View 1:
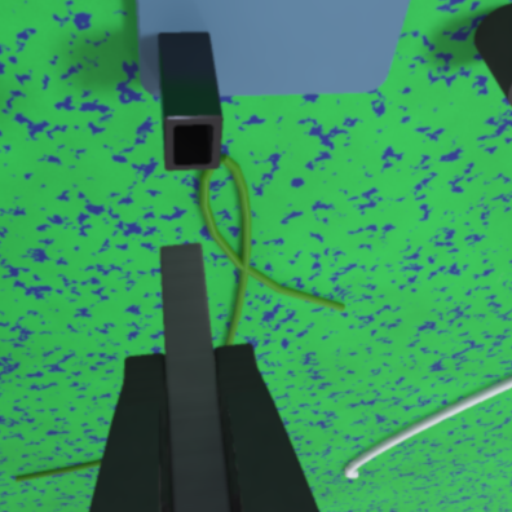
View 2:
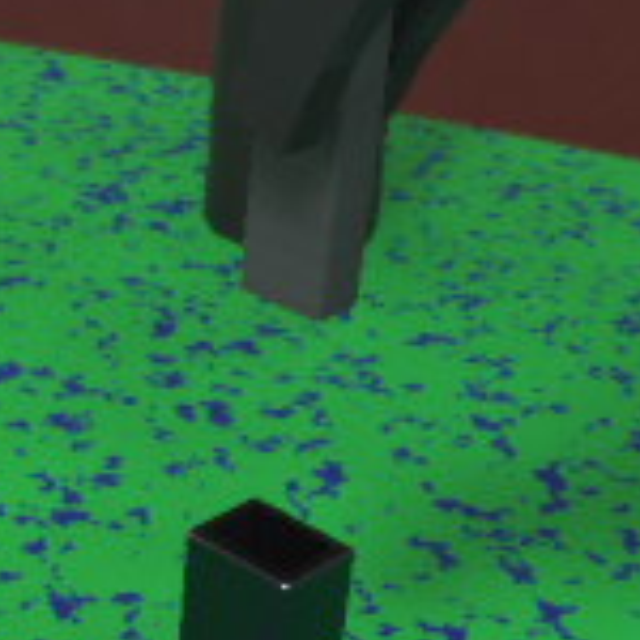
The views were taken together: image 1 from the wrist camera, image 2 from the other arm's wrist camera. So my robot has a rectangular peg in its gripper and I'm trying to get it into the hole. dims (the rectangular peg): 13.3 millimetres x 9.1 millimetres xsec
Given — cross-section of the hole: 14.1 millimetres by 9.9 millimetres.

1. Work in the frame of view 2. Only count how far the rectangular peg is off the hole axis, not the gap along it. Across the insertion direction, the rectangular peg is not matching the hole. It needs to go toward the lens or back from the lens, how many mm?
Toward the lens, 5.7 mm.
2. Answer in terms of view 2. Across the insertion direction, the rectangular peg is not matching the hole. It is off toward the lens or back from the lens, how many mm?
Back from the lens, 5.7 mm.
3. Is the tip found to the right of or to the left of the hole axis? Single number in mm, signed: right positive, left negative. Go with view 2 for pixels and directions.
0.6
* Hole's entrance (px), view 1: (193, 145)
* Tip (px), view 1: (182, 263)
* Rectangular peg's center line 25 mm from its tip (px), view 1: (190, 366)
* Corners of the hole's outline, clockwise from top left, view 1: (173, 125), (214, 123), (211, 164), (173, 165)
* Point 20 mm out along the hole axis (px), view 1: (199, 206)
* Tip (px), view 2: (298, 295)
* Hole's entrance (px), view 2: (270, 539)
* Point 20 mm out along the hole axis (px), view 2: (283, 408)
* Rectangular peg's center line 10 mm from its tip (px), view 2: (306, 224)
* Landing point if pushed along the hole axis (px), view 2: (277, 517)
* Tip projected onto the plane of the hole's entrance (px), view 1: (173, 155)
